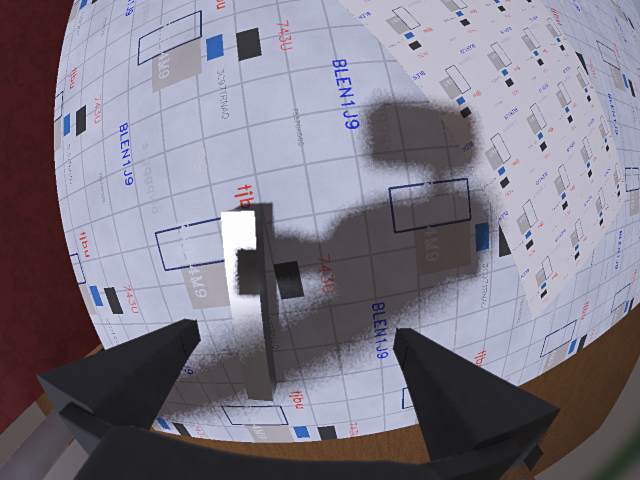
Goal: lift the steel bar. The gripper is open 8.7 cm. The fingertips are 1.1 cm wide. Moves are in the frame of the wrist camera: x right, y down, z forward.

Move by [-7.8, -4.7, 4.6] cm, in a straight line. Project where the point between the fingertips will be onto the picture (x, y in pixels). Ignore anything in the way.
[180, 231]

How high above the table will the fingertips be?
0.4 cm

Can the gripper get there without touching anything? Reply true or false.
false
